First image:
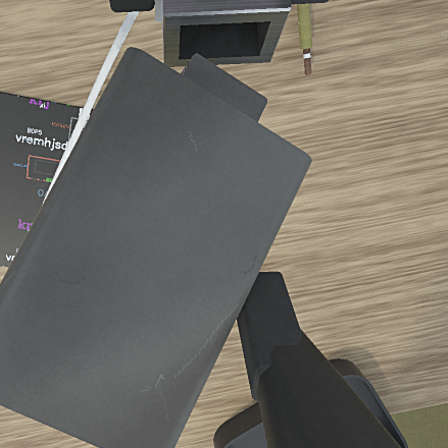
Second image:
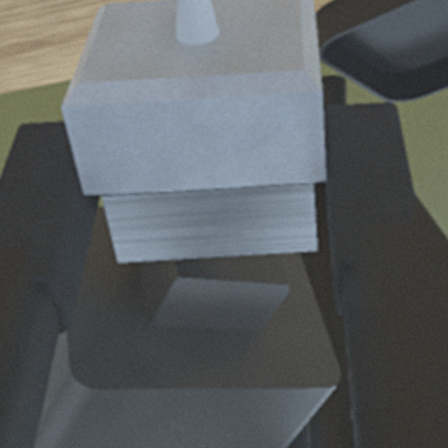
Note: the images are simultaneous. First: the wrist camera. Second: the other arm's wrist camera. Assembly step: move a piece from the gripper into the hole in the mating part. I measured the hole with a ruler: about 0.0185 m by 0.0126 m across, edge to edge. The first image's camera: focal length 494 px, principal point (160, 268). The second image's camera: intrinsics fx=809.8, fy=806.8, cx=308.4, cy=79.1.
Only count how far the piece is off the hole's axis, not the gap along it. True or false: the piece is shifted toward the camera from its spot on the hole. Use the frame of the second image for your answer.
False

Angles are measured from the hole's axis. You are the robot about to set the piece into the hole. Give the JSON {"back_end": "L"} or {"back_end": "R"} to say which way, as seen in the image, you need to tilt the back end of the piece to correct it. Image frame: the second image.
{"back_end": "R"}
